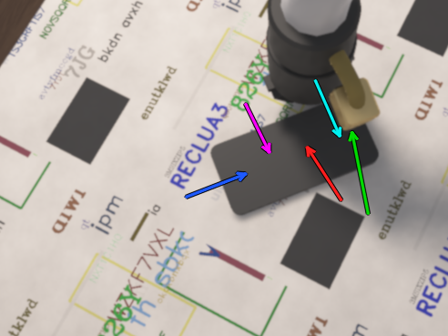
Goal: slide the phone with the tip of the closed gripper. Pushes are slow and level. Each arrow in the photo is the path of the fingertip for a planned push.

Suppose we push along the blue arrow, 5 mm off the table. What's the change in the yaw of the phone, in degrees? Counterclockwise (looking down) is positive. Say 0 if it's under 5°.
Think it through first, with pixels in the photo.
The push goes from (186, 196) to (245, 174).
In the photo, it goes mostly right.
The center of mass is at (294, 154).
The push's line passes through the center of mass.
Pushing right, through the center of mass, slides it with almost no turn.
Answer: 0
